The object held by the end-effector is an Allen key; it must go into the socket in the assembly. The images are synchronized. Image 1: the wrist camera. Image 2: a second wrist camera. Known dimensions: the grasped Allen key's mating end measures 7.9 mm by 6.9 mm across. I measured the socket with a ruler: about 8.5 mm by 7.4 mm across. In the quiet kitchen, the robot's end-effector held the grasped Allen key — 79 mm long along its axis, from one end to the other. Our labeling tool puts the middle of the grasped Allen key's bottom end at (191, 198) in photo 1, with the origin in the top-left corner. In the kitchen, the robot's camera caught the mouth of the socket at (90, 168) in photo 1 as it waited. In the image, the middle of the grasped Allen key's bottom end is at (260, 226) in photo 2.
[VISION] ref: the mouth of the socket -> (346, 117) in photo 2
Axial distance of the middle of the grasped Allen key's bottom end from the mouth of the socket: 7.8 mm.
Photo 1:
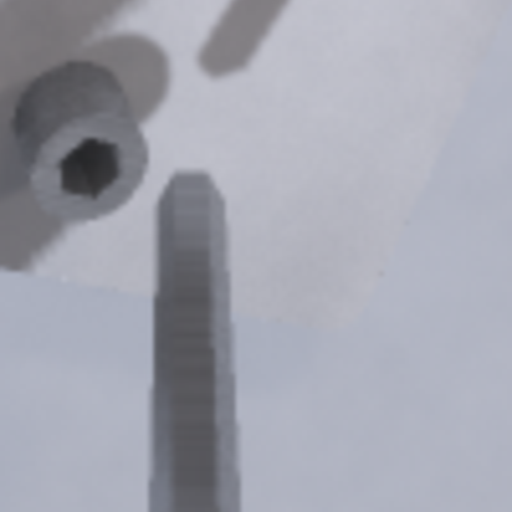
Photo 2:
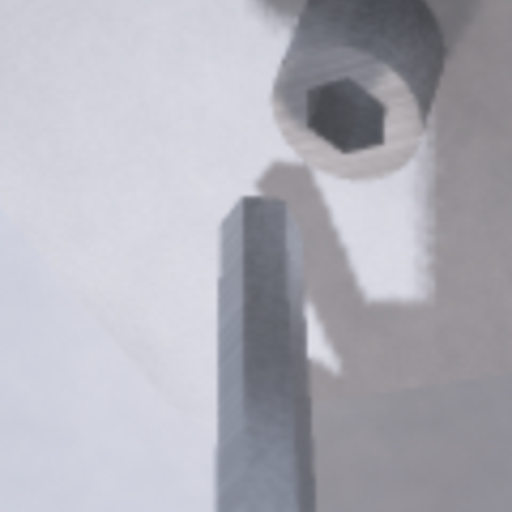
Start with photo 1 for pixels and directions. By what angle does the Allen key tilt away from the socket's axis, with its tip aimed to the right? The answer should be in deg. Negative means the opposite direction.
+14
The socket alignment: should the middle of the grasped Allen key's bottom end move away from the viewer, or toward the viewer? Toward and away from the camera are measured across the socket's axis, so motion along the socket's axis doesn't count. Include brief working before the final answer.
Photo 1: tip at (191, 198), socket at (90, 168)
Photo 2: tip at (260, 226), socket at (346, 117)
Let g be the gap along the axis, d the offset away from photo 1's camera, and s the offset to the right in photo 1
s ≈ 9.4 mm
In photo 1 it looks 7.8 mm out along the axis: 0.64 g + 0.76 d - 0.03 s = 7.8
In photo 2 it looks -4.1 mm across the axis (right is positive): -1.0 d - 0.01 s = -4.1
Solving: g = 7.9 mm, d = 4.0 mm
So: toward
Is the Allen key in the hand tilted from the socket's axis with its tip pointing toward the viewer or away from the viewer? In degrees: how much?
away, 13°
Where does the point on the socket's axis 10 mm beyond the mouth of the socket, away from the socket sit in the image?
(112, 225)
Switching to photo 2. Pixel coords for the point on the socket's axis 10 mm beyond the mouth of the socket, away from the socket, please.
(319, 191)
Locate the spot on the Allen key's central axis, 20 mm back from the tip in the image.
(263, 361)
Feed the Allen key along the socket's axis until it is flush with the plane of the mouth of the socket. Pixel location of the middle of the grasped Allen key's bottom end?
(281, 171)
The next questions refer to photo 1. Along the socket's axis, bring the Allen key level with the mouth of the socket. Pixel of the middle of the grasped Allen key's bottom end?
(171, 155)
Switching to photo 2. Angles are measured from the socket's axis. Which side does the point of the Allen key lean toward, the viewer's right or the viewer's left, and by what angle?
The viewer's left, 13°
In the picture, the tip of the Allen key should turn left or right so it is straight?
right
